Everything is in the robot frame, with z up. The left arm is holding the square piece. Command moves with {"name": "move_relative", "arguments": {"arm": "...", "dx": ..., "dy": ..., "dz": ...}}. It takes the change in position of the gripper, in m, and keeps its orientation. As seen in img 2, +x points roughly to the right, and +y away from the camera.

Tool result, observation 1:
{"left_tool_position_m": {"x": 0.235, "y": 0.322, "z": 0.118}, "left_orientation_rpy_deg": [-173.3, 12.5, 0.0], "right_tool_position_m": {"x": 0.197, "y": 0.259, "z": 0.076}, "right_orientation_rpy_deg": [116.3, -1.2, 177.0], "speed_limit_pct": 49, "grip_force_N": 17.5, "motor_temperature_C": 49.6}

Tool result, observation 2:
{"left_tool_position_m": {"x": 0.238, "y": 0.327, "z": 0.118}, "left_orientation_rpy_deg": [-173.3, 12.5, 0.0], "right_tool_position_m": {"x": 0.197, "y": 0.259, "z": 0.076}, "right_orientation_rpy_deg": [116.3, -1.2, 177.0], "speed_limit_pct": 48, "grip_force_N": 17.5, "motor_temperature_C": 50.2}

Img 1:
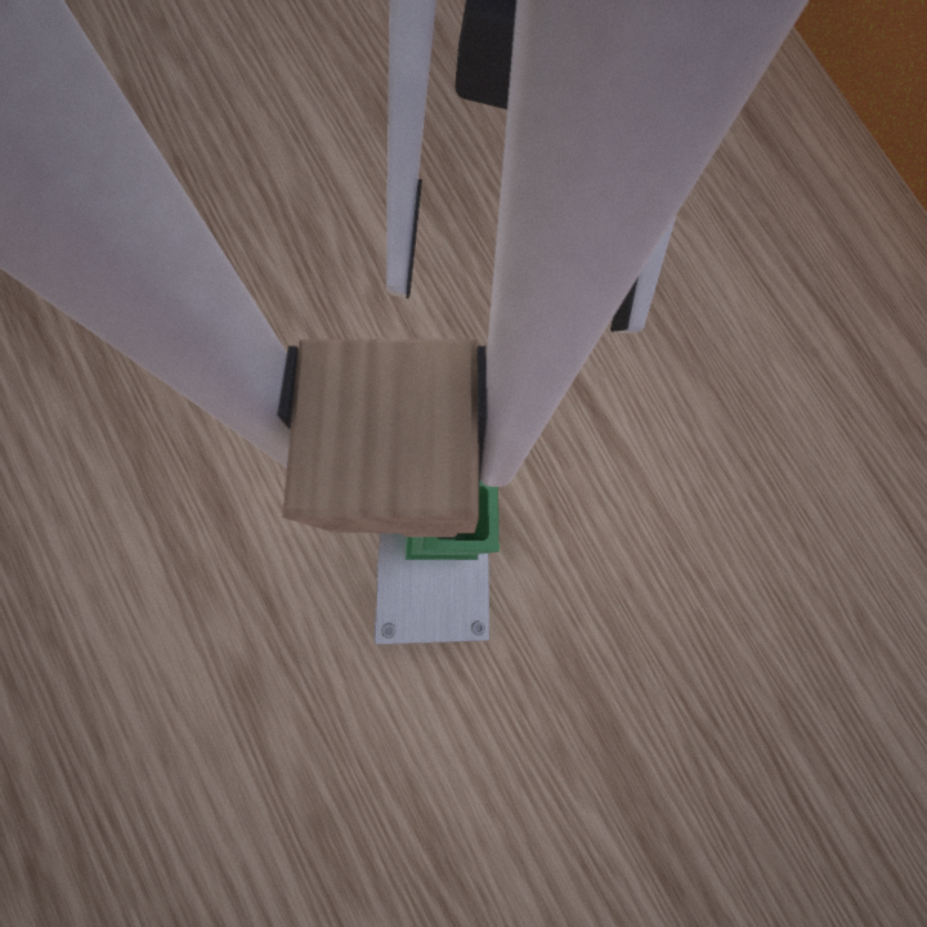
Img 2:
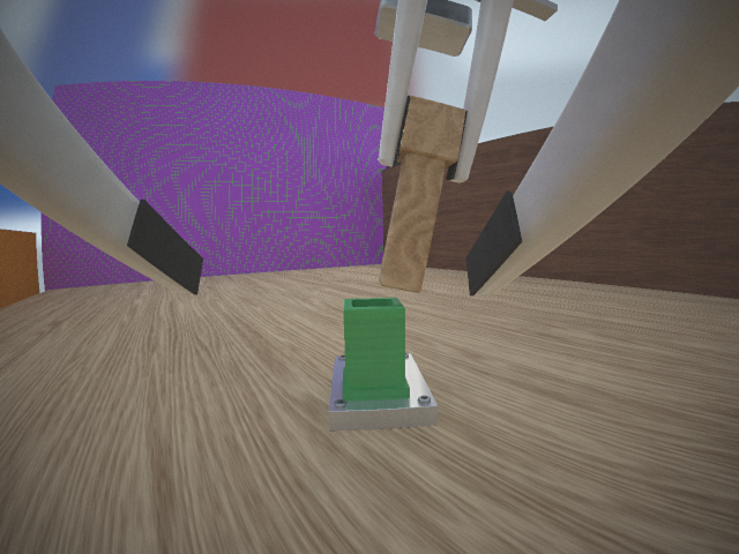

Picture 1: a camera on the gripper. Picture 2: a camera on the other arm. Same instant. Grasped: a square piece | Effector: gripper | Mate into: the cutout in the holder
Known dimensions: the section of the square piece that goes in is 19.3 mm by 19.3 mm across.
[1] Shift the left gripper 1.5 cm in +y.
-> {"name": "move_relative", "arguments": {"arm": "left", "dx": 0.000, "dy": 0.015, "dz": 0.000}}
